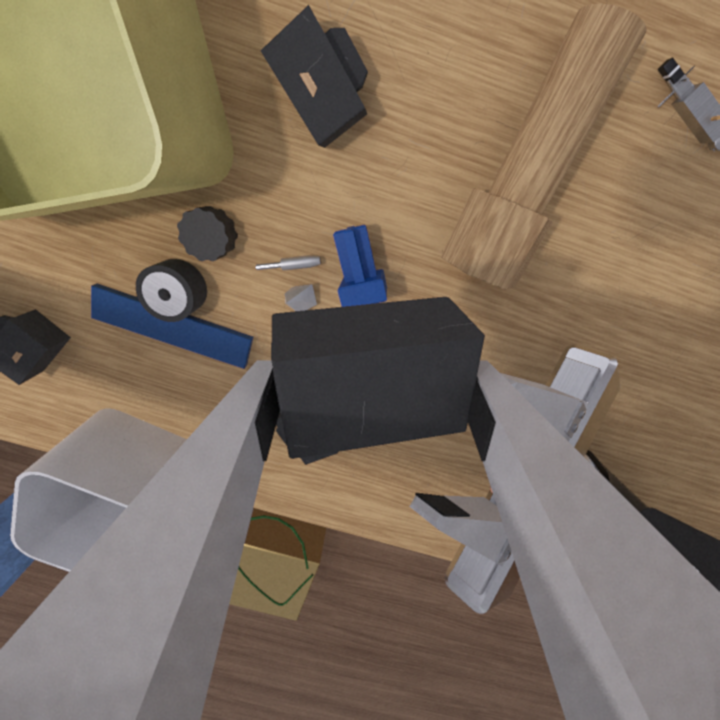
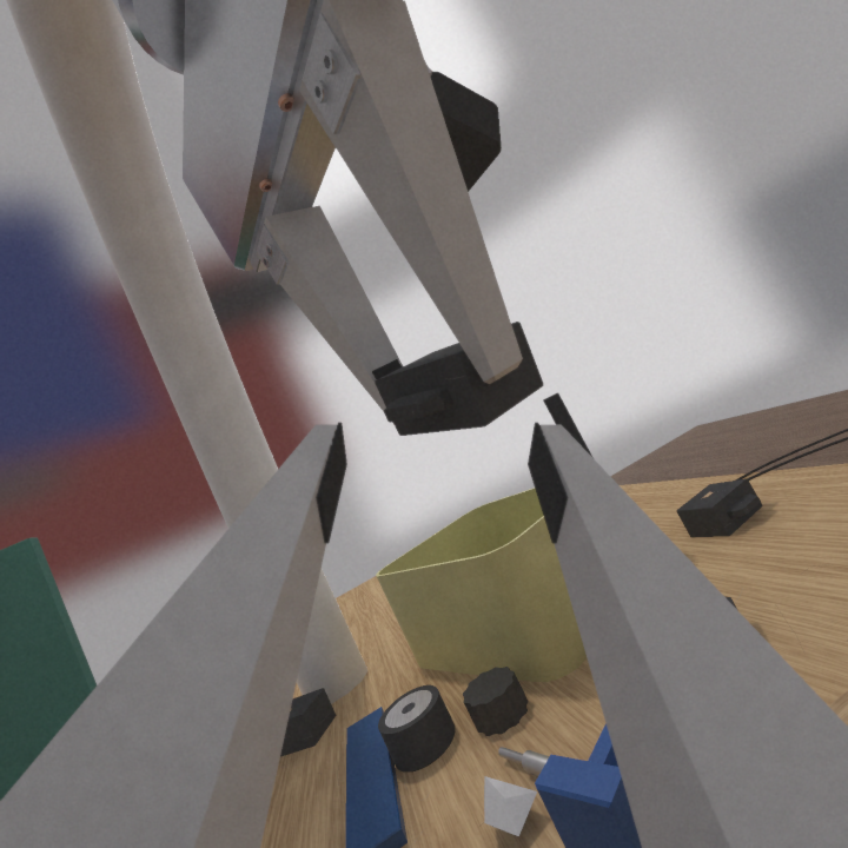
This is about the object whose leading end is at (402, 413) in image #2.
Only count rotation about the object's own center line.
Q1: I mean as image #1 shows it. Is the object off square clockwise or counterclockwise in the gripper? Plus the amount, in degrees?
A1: 11° counterclockwise

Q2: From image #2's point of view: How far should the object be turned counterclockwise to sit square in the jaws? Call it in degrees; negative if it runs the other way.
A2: 11

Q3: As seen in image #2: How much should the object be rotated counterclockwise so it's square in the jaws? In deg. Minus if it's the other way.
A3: 11

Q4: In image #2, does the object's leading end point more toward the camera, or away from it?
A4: toward

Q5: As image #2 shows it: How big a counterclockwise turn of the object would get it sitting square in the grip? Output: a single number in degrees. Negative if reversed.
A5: 11
